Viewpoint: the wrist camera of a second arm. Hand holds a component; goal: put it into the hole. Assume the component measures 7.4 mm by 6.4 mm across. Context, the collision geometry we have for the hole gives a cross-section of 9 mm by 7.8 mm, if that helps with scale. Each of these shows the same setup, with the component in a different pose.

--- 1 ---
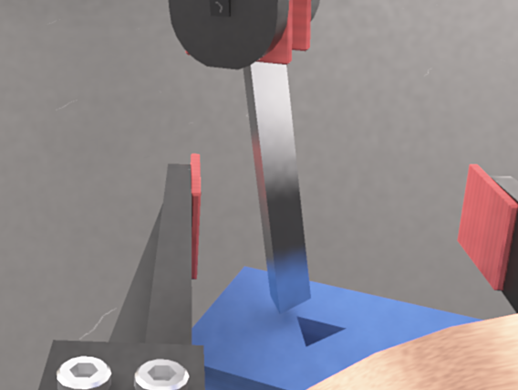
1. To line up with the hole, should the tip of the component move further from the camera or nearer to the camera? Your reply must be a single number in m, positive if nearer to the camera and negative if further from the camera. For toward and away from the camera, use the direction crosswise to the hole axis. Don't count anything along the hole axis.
0.0038
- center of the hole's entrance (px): (316, 330)
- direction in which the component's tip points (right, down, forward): [0.14, 0.96, 0.25]

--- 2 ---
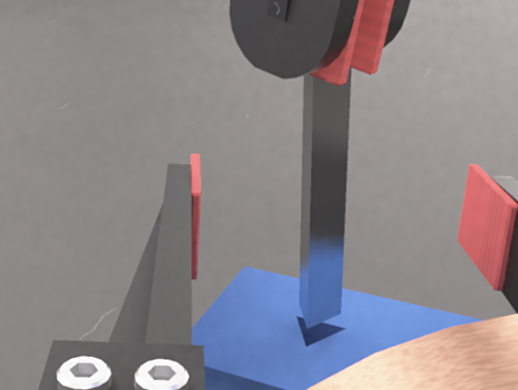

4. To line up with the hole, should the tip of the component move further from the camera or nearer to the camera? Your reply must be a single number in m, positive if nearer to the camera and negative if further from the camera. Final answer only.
0.0001
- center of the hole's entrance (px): (316, 330)
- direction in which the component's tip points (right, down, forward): [0.04, 0.93, 0.37]

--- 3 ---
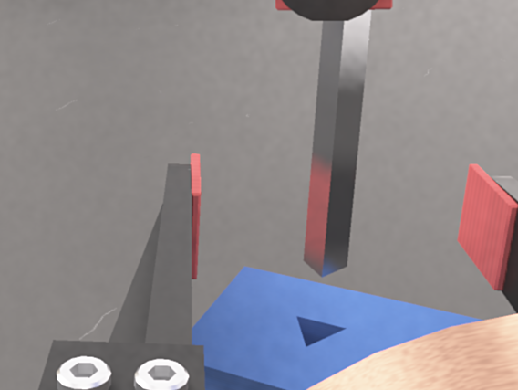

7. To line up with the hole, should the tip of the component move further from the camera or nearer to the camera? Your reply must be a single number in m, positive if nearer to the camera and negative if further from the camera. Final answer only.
0.0035
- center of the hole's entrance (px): (316, 330)
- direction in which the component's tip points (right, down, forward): [-0.04, 0.97, 0.23]

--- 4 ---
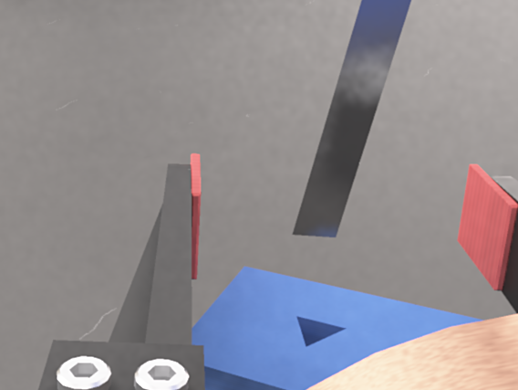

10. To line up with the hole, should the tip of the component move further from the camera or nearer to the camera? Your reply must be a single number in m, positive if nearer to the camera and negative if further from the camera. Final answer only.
-0.0042
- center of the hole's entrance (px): (316, 330)
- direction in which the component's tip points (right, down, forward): [-0.21, 0.91, 0.36]

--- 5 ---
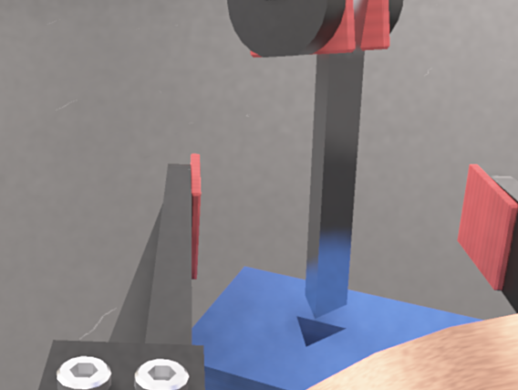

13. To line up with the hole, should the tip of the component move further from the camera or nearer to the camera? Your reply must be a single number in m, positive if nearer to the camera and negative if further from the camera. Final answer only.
0.0027
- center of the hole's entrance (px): (316, 330)
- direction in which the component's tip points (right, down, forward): [0.01, 0.94, 0.35]

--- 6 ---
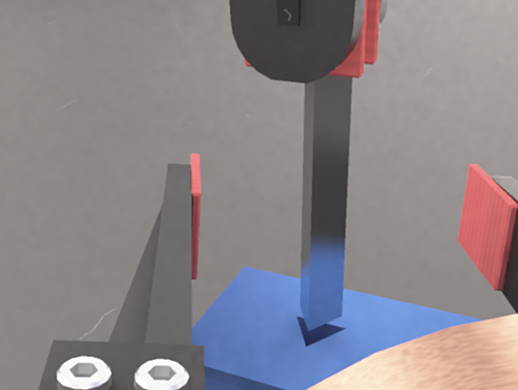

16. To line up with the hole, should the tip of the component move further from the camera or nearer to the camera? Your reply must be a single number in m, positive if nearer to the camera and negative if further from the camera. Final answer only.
0.0000
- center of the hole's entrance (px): (316, 330)
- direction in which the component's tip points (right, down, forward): [0.04, 0.93, 0.37]

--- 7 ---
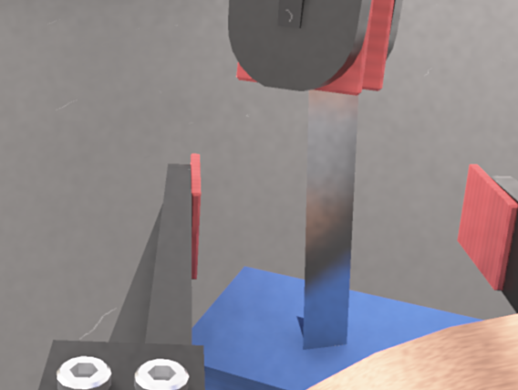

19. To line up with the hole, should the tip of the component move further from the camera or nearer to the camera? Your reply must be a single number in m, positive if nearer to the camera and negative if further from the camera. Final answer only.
-0.0028
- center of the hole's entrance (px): (316, 330)
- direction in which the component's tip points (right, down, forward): [0.04, 0.93, 0.37]
